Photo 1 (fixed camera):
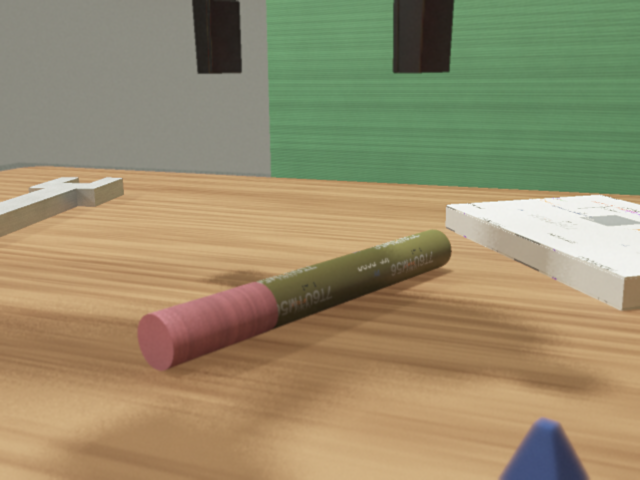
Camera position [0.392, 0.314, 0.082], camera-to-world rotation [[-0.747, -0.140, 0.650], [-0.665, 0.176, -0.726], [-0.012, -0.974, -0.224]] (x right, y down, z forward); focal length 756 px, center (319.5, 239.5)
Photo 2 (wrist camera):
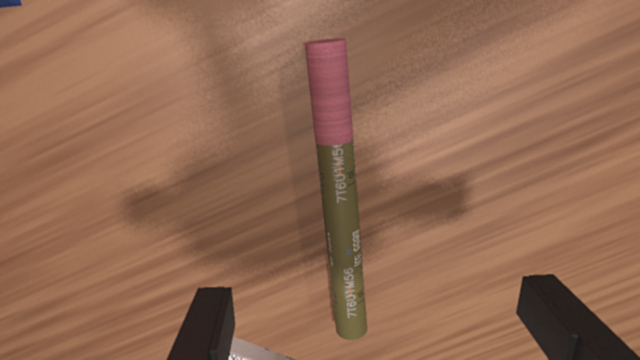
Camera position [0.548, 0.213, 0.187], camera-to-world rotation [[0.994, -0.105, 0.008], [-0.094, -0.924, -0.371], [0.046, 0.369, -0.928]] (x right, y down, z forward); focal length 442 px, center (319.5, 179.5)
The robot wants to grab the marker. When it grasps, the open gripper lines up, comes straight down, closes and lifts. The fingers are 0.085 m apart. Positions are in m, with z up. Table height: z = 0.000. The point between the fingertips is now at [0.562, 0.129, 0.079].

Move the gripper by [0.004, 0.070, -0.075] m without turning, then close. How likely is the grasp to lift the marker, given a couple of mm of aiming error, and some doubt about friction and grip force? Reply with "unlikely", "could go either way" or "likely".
likely
